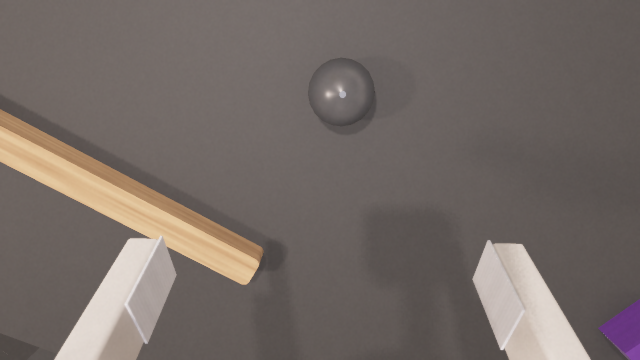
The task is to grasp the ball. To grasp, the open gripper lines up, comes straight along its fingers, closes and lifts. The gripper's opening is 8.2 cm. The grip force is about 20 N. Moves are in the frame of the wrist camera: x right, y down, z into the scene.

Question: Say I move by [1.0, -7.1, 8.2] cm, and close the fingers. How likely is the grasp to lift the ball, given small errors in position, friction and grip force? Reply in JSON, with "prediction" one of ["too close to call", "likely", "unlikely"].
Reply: {"prediction": "too close to call"}
